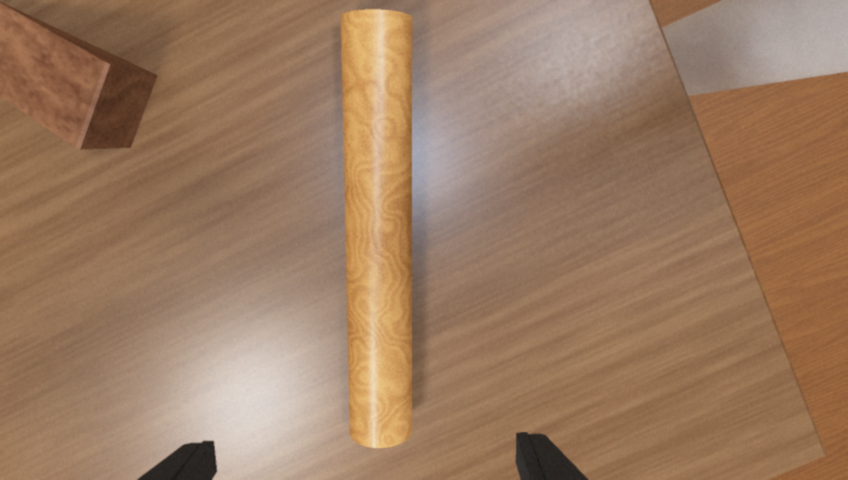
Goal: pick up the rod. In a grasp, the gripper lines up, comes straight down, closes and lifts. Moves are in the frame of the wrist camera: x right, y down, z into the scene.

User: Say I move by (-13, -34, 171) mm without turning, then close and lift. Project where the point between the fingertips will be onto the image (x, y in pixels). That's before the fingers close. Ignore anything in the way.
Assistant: (377, 238)

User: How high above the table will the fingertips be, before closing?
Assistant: 17 mm

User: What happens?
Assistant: It's held firmly, and lifts cleanly.
